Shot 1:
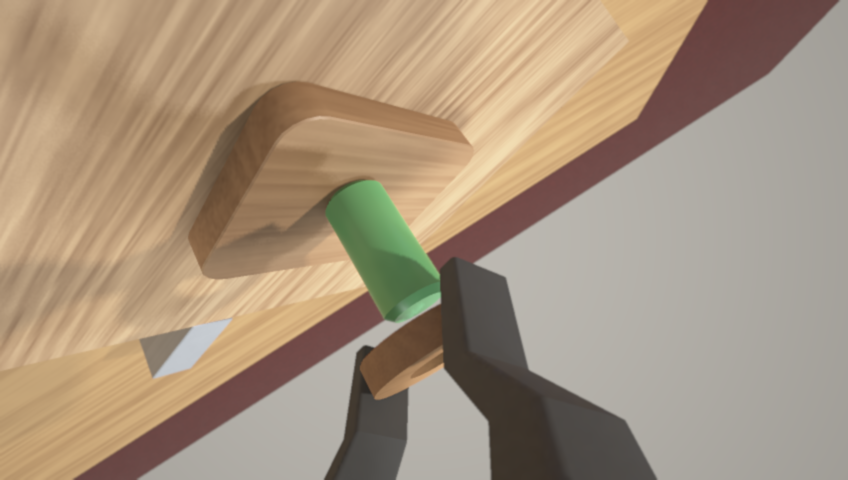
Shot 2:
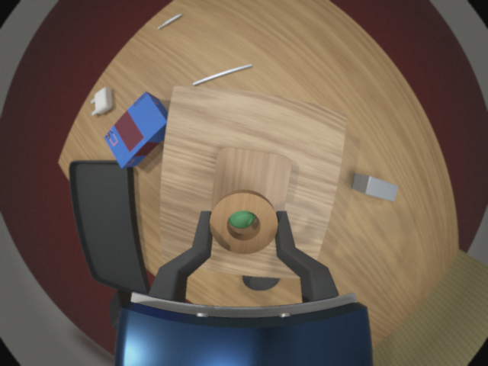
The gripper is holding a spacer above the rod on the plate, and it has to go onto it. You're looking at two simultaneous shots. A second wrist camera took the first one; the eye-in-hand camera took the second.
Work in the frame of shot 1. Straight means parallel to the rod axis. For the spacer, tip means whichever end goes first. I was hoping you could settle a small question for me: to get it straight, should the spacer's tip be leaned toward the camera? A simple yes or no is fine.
Yes

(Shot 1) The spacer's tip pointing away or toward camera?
away

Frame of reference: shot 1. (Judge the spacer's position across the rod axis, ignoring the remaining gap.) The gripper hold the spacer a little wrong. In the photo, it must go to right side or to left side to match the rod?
Right side

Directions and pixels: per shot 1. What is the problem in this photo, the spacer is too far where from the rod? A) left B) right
A

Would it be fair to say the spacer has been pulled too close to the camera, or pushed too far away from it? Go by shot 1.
pushed
